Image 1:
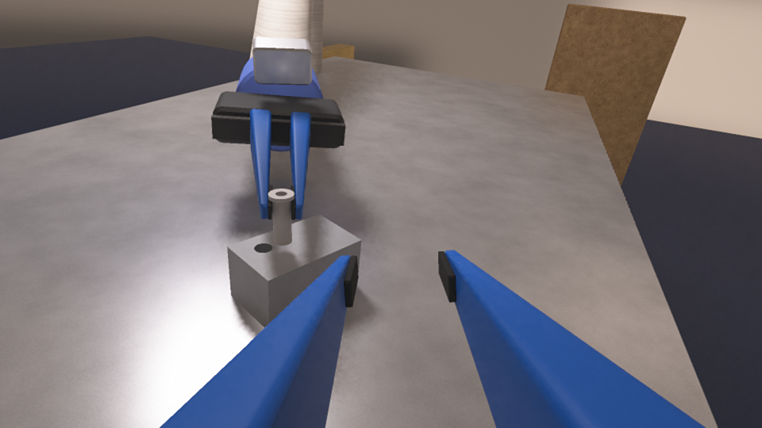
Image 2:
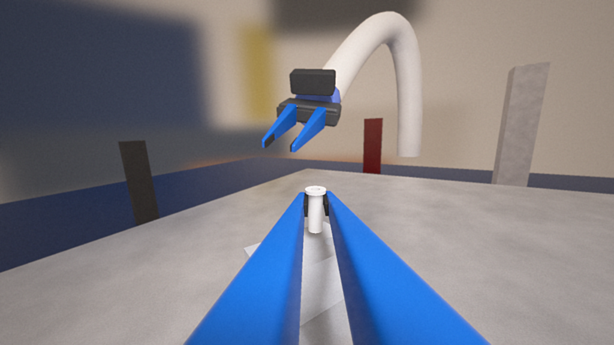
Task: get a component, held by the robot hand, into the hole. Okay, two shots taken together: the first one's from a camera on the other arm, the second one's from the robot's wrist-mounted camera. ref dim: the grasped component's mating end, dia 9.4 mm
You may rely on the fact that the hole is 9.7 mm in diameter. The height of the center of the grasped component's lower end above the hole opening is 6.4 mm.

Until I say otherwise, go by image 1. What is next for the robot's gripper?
Move the component 10.2 mm left and 3.9 mm to the far side. Then push it straight in.
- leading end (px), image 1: (283, 241)
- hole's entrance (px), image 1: (263, 248)
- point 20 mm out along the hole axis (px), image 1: (262, 215)
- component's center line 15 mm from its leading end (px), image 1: (282, 215)
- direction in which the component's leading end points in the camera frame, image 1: [-0.07, 0.89, 0.45]
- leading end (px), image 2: (315, 229)
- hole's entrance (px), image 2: (331, 241)
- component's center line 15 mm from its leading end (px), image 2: (315, 207)
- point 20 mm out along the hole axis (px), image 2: (331, 211)
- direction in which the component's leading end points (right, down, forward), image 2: [0.00, 0.97, 0.24]
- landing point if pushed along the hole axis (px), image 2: (315, 238)
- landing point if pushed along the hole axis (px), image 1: (283, 251)
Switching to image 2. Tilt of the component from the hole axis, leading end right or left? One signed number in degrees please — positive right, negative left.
-2
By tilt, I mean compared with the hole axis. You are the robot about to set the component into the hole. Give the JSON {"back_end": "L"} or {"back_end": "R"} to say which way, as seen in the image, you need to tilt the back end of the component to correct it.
{"back_end": "L"}
